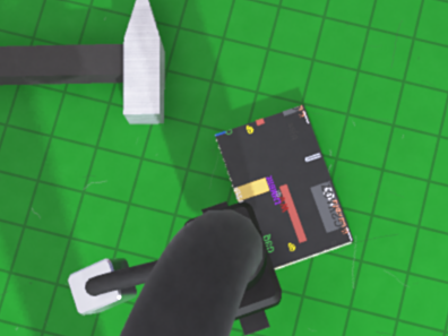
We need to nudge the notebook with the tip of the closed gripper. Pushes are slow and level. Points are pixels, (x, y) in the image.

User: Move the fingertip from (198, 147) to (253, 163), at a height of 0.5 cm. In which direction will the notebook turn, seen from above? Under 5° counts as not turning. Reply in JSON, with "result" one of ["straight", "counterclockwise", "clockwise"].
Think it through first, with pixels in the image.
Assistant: In the image, it goes mostly right.
The center of mass is at (283, 188).
The push's line passes above the center of mass.
Pushing right, above the center of mass, turns it clockwise.
Answer: {"result": "clockwise"}
